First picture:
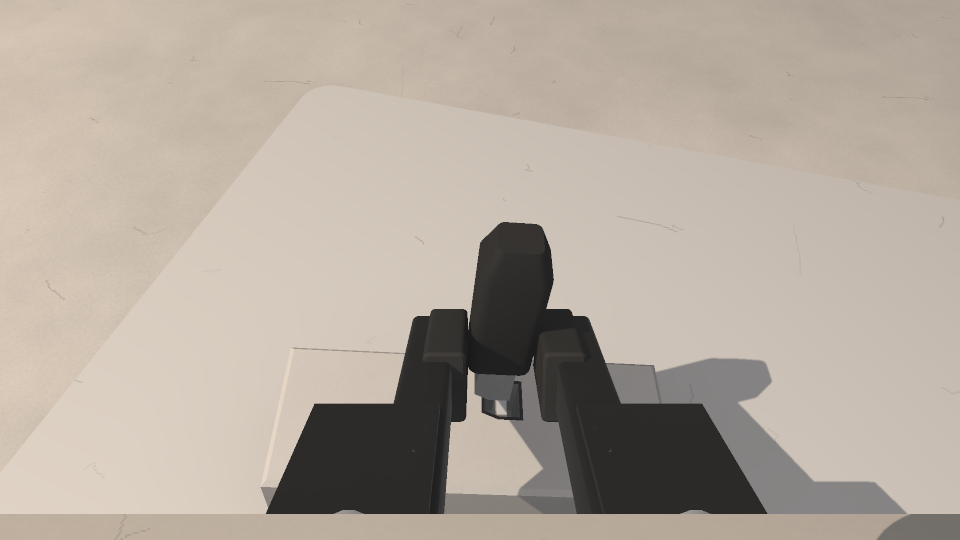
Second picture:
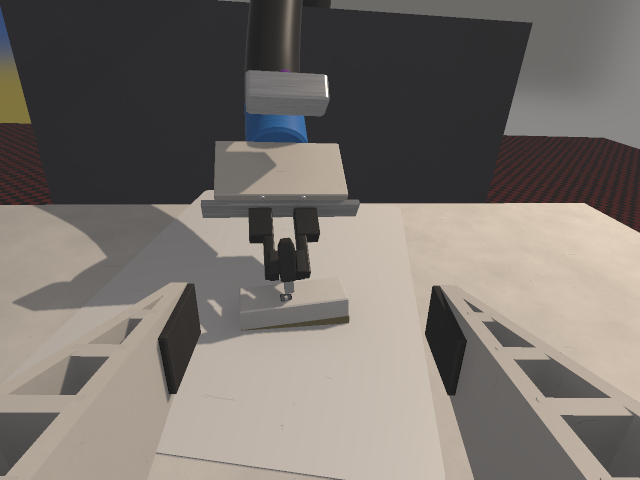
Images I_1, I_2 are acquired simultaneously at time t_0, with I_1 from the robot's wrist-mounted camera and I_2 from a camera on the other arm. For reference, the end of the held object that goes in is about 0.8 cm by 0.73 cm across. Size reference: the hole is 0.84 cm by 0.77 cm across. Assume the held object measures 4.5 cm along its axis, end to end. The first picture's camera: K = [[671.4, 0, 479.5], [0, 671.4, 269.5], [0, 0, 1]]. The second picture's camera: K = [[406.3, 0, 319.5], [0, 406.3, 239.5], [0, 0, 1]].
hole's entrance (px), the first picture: (501, 399)
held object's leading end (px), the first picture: (491, 384)
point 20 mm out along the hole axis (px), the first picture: (513, 348)
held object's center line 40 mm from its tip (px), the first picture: (516, 259)
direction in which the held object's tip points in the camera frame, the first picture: [-0.09, 0.65, 0.75]
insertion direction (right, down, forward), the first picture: [-0.09, 0.65, 0.75]
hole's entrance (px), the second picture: (286, 297)
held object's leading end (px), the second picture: (289, 290)
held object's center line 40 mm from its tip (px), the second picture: (286, 246)
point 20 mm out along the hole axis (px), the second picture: (284, 276)
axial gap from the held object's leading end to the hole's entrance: 5.9 mm
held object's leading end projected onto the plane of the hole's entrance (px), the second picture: (289, 297)
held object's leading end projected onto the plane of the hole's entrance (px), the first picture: (488, 398)
